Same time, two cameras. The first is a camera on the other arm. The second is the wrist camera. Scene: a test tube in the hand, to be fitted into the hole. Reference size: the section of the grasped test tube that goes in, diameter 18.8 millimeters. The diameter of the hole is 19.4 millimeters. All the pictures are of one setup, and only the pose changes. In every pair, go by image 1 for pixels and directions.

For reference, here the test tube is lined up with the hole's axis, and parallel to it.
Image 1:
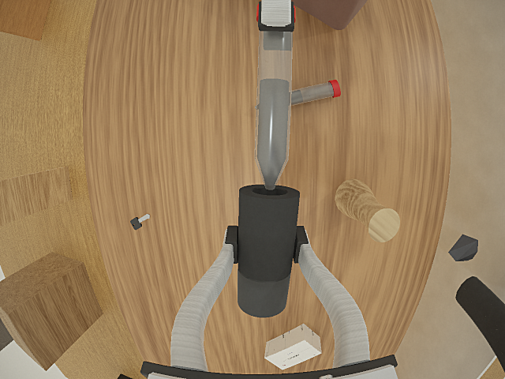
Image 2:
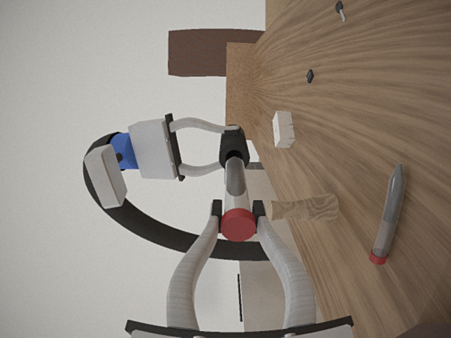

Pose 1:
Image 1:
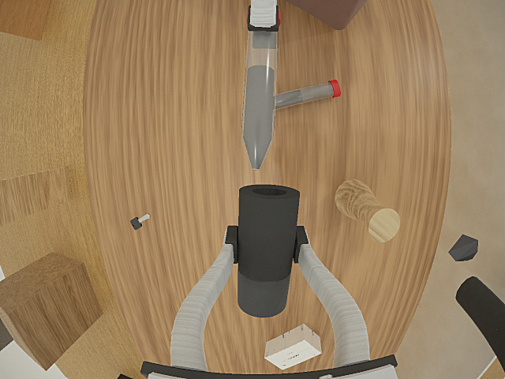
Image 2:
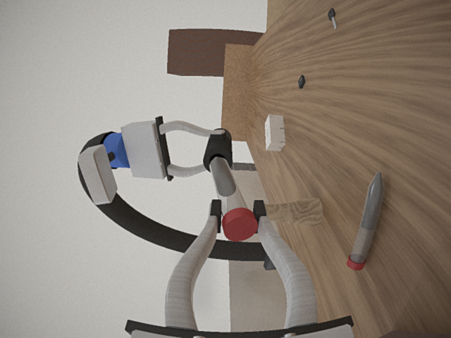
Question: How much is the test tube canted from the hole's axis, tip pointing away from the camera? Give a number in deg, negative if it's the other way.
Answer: -11
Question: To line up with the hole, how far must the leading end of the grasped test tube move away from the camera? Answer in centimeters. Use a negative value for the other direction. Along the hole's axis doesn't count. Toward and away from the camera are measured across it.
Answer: 0.05
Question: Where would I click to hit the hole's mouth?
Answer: [269, 190]
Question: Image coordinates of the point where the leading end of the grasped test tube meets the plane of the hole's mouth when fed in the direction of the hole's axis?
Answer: [254, 190]
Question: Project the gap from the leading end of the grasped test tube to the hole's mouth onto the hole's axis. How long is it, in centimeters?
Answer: 1.15 cm

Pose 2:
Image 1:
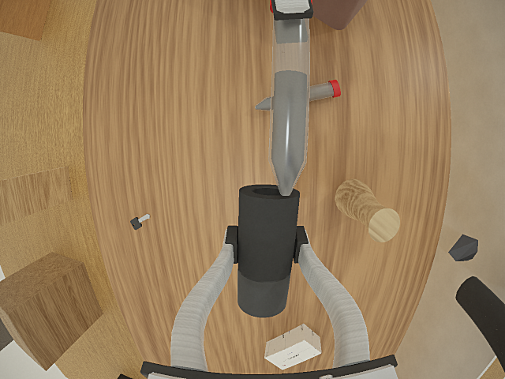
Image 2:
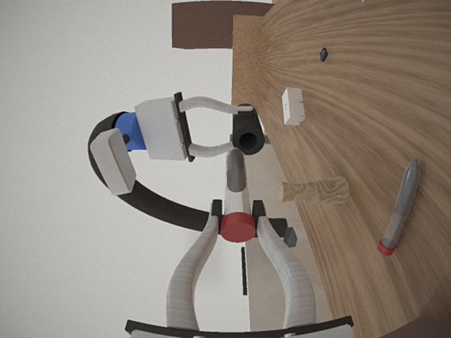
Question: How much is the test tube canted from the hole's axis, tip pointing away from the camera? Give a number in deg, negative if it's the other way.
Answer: -1
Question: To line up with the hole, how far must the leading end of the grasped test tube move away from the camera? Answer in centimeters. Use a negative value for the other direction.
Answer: 1.41
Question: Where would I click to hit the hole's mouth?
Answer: [269, 190]
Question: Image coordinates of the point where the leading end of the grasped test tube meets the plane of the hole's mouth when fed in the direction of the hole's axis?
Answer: [284, 198]
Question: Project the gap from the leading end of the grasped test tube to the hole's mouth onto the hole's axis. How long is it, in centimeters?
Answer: 0.19 cm

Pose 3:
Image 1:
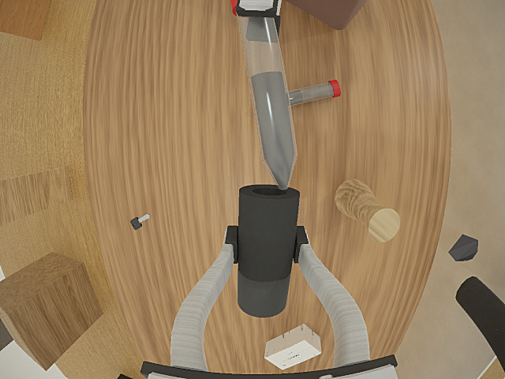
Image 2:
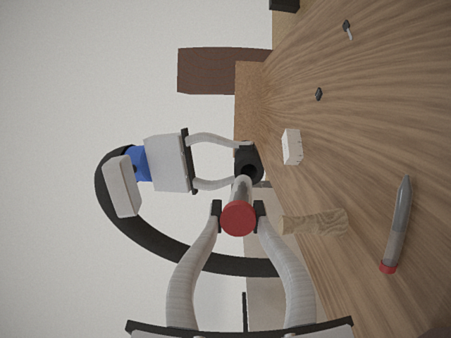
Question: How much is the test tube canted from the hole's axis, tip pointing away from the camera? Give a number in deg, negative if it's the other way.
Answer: 4
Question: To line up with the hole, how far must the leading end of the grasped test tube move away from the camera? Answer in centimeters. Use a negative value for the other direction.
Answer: 0.61
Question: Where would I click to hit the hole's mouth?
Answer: [269, 190]
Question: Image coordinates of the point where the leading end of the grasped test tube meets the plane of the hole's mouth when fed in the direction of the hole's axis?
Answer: [283, 194]
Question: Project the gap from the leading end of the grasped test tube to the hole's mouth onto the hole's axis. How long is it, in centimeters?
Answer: 0.33 cm
